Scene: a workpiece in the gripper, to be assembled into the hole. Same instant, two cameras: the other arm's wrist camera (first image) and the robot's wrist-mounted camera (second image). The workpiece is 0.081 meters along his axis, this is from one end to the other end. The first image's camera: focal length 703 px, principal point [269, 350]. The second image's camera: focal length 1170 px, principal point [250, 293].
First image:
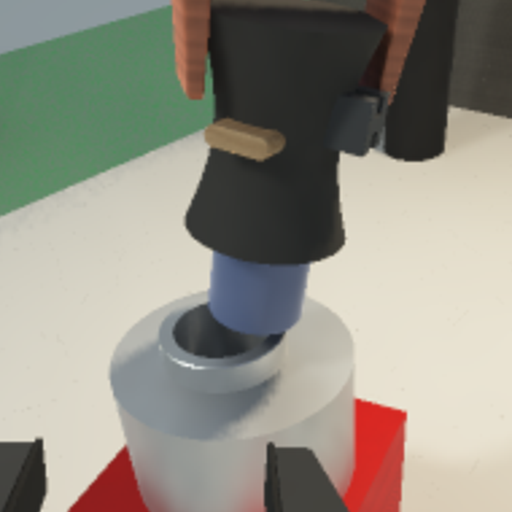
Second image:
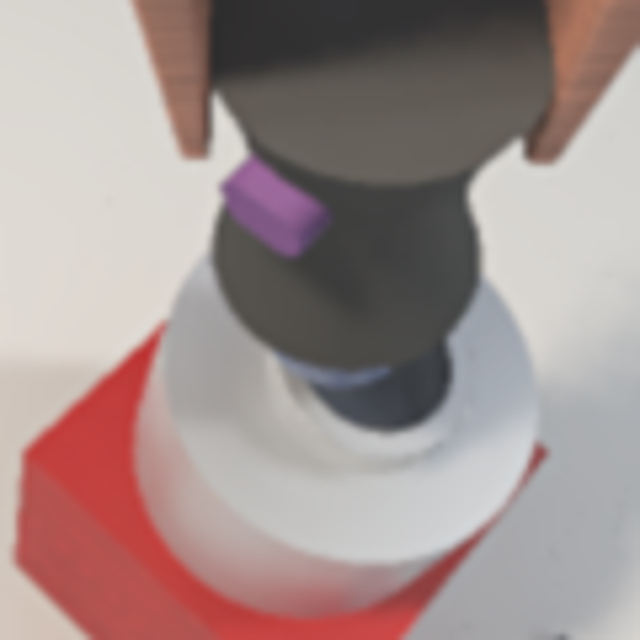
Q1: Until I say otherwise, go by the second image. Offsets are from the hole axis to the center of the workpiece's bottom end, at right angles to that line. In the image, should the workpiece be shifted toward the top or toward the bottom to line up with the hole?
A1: Toward the bottom

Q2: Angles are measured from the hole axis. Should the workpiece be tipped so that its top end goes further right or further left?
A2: right

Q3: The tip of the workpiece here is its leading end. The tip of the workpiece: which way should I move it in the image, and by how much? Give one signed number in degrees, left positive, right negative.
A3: 11°

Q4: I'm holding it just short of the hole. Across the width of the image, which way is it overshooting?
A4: To the left.
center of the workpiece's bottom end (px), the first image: [255, 310]
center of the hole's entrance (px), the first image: [222, 327]
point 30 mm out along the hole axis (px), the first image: [210, 239]
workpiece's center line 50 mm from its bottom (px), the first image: [275, 143]
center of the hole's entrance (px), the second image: [377, 358]
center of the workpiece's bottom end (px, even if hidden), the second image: [335, 319]
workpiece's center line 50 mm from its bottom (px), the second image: [358, 170]
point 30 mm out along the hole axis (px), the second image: [430, 285]
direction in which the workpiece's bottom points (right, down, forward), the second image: [0.00, 0.45, 0.89]
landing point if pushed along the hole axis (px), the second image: [326, 334]
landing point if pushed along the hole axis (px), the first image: [256, 328]
